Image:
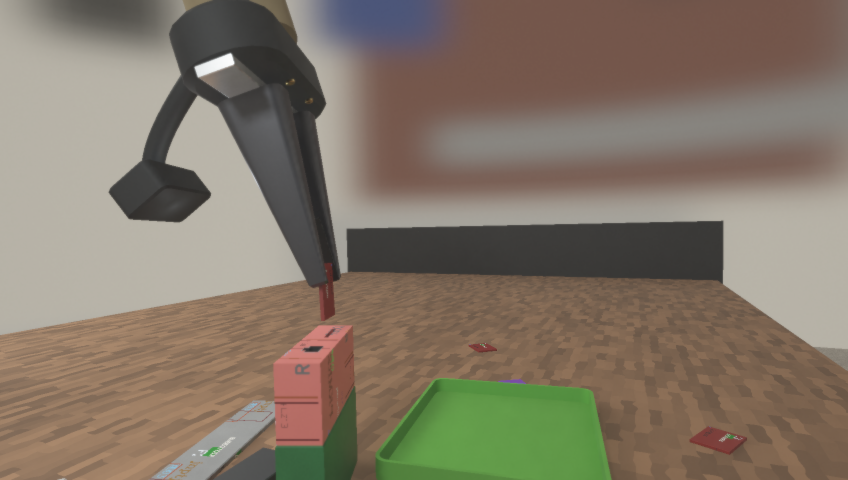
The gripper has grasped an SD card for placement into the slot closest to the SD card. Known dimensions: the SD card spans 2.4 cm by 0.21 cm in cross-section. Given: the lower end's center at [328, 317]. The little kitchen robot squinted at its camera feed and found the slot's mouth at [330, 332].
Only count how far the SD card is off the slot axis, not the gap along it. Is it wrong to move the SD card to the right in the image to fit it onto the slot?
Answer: No

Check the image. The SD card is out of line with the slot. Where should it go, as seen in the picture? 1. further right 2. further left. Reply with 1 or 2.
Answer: 1

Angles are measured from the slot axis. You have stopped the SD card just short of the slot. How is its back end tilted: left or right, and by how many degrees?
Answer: Left, 2°

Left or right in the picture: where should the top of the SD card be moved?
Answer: Right

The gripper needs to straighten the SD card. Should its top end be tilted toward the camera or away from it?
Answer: toward

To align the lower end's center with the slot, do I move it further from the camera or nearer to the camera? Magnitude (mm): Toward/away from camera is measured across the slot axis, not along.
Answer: Hard to tell from this view: probably between 3.0 mm nearer and 9.0 mm further. A closer look or another angle would help.

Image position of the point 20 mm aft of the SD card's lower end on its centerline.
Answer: [326, 284]

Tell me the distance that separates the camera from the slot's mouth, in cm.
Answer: 29.2 cm

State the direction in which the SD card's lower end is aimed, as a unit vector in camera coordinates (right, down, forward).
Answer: [0.07, 1.00, 0.00]

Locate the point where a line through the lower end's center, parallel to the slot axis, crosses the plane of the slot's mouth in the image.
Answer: [328, 334]
